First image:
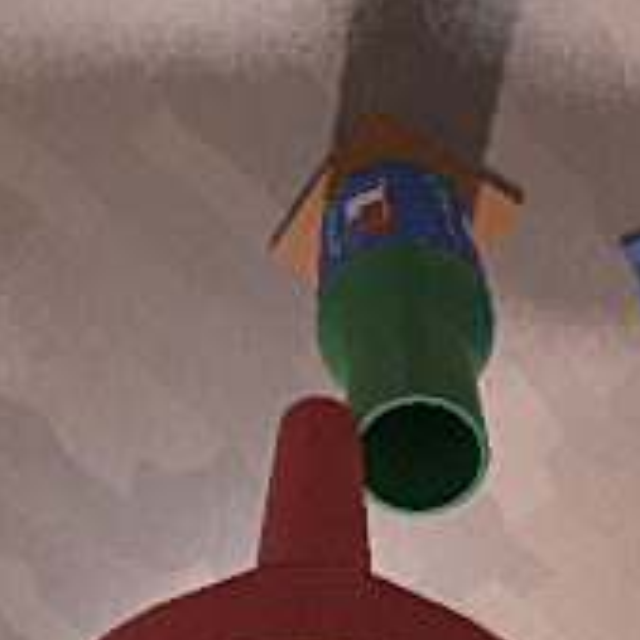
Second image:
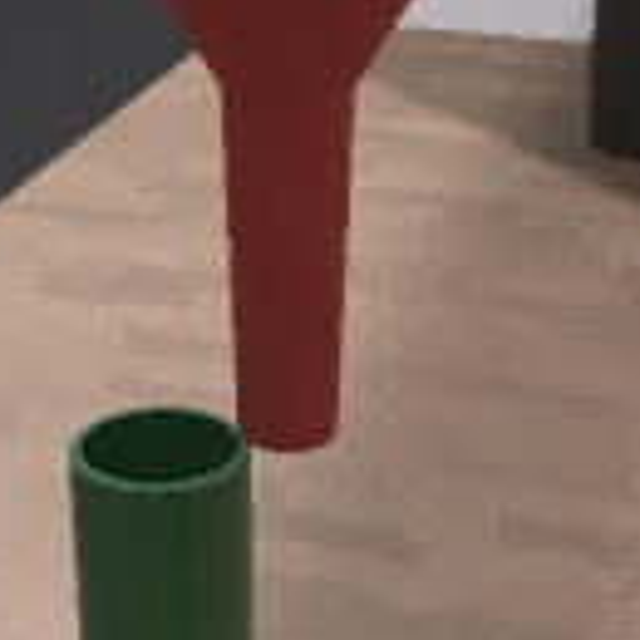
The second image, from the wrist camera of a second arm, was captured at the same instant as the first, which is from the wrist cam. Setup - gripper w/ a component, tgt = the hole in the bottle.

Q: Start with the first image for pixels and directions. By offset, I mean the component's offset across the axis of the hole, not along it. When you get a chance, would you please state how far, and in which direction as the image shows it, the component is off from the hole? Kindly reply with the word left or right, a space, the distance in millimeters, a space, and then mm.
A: left 14.2 mm
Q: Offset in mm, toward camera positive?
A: 5.0 mm
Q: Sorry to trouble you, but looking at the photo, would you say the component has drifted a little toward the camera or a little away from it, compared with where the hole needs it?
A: toward
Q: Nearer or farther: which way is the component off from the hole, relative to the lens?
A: Nearer
